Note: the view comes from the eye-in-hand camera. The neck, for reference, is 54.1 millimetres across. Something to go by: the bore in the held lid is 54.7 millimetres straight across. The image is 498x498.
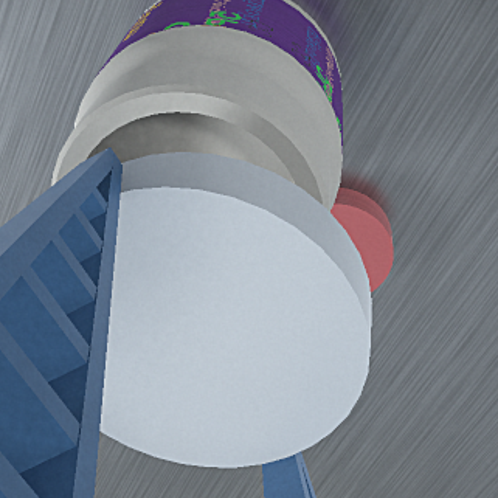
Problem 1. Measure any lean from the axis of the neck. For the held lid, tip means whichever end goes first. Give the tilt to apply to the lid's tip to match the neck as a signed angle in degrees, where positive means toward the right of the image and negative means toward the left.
-3°
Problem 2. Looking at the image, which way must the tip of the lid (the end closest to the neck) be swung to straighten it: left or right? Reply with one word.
left
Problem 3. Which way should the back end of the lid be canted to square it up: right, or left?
It should be canted right.
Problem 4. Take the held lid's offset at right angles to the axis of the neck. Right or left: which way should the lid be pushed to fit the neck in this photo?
It should be pushed to the left.
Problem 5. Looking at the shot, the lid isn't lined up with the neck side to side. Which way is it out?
Right
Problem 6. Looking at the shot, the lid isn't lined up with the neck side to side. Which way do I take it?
Left
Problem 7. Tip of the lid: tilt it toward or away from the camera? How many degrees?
Away, 3°
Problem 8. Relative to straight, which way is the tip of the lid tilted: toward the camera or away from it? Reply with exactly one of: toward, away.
toward
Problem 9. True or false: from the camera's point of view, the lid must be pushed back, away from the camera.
False
